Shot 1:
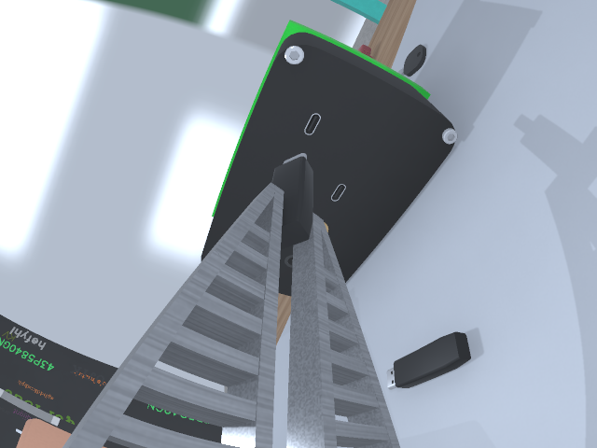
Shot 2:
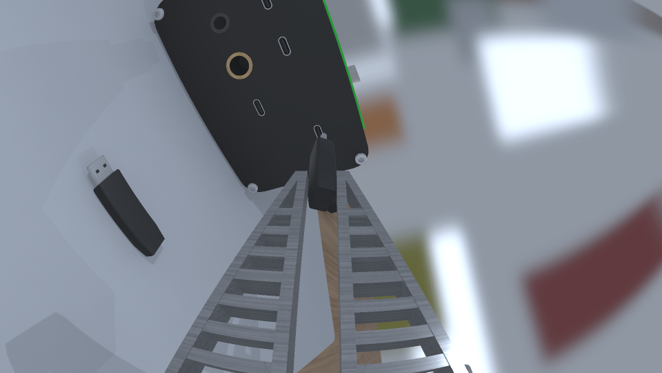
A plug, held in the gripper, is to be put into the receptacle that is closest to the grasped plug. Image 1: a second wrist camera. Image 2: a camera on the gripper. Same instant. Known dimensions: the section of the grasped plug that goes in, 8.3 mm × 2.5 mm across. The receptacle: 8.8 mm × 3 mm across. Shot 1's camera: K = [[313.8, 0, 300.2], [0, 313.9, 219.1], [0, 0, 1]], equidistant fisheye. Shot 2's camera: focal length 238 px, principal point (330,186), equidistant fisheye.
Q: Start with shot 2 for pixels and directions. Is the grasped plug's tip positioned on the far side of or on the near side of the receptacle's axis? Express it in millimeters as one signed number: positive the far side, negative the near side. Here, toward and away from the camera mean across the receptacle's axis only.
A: -7.1
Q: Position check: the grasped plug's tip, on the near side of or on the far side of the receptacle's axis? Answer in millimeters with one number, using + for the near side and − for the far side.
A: 7.1
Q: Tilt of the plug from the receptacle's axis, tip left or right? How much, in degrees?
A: Left, 2°
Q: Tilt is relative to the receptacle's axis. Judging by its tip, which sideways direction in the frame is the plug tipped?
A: Left
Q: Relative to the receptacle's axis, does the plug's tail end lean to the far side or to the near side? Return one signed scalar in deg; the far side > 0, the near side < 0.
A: -1
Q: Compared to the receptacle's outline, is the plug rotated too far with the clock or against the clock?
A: with
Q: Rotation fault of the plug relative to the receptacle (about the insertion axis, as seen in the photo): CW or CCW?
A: CW
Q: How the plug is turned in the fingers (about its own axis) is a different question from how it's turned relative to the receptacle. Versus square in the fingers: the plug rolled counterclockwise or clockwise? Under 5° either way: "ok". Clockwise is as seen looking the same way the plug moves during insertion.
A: Clockwise
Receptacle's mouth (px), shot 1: (312,124)
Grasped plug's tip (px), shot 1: (295,159)
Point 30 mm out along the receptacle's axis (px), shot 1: (315,162)
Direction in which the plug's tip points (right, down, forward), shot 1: [0.04, -0.63, 0.78]
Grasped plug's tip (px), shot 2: (321,141)
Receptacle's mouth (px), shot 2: (319,133)
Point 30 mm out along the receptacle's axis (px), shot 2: (316,165)
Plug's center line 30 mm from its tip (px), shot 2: (322,184)
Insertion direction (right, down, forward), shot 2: [0.00, -0.64, 0.77]
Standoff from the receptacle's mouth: 21.3 mm
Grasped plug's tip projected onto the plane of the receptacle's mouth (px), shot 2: (323,120)
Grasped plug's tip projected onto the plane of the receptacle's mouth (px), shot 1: (295,133)
